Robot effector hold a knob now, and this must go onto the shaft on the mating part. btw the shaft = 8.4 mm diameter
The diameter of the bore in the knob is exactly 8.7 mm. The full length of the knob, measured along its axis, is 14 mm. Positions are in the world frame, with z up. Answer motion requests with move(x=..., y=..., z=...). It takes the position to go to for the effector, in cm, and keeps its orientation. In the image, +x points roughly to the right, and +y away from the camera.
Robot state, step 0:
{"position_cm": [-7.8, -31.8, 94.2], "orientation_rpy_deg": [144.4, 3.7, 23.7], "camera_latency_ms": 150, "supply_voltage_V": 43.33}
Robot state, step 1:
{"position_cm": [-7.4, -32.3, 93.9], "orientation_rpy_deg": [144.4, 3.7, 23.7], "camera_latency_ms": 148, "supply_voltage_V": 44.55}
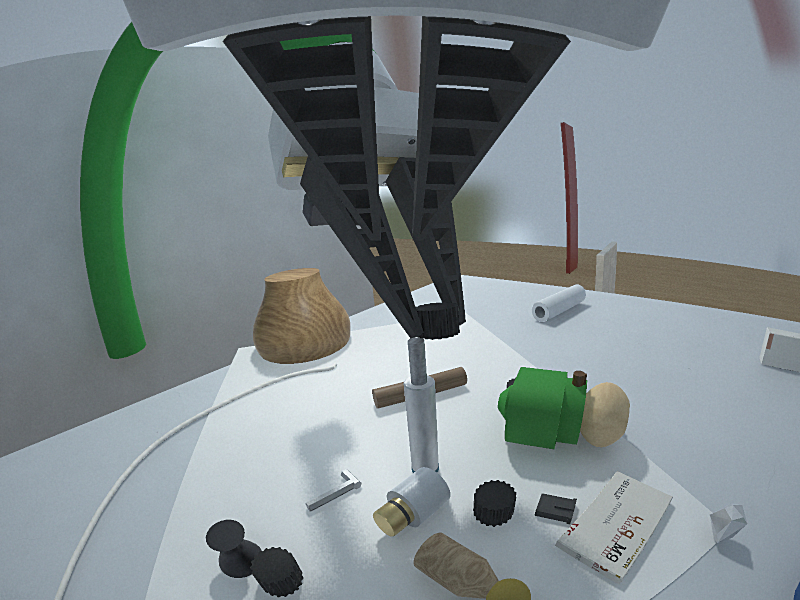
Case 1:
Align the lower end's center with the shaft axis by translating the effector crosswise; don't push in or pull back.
move(x=-8.5, y=-32.4, z=93.9)

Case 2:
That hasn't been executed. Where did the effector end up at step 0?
[-7.8, -31.8, 94.2]

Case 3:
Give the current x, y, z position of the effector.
[-7.4, -32.3, 93.9]

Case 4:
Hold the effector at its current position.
move(x=-7.4, y=-32.3, z=93.9)
